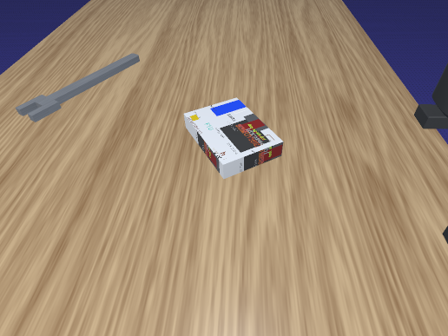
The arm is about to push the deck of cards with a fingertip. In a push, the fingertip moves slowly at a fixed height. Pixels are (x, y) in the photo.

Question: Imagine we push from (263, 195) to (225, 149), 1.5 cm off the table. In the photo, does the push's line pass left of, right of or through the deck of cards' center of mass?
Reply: Left of it

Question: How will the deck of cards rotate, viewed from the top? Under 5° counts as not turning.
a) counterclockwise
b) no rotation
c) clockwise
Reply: c
